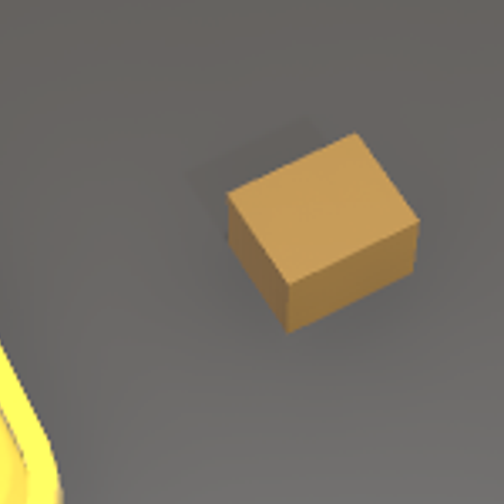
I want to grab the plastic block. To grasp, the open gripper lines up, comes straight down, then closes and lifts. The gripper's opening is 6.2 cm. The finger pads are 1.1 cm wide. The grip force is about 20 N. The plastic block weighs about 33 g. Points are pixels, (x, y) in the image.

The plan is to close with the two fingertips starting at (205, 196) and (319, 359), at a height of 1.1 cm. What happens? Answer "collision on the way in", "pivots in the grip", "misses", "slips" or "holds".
holds
